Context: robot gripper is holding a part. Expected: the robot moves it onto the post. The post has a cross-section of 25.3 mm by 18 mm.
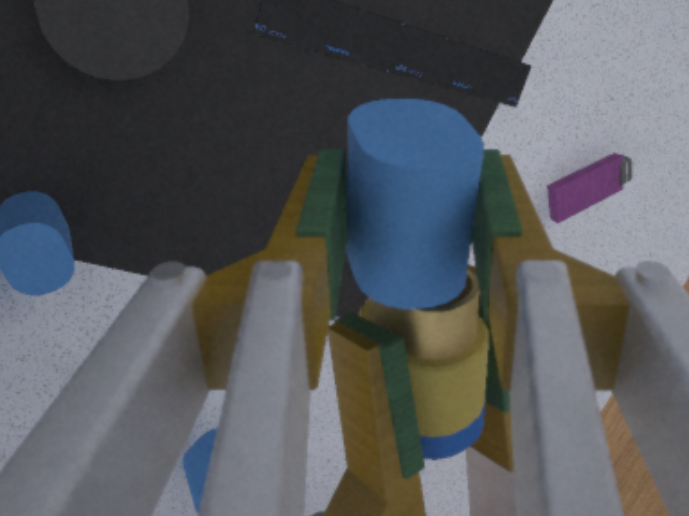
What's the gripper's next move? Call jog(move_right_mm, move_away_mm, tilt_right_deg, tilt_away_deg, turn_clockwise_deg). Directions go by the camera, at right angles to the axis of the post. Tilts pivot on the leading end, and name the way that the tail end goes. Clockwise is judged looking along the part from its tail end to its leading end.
jog(3.8, -0.9, -4, 2, -23)
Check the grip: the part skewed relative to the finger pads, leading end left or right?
left
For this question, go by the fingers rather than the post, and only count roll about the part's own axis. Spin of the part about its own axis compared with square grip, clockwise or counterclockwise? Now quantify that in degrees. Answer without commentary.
16° counterclockwise
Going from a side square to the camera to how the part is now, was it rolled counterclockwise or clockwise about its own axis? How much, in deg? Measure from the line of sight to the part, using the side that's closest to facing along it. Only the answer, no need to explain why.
18° counterclockwise
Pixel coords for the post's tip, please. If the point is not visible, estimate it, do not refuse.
(422, 275)
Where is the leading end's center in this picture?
(404, 262)
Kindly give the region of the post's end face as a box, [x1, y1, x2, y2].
[368, 244, 479, 312]
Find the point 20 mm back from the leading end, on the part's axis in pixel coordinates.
(410, 179)
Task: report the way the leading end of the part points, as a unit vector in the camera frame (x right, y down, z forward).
[-0.06, 0.86, 0.50]
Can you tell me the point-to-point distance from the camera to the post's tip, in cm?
14.0 cm
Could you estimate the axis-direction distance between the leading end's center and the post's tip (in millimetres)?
3
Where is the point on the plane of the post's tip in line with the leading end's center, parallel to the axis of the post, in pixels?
(404, 272)
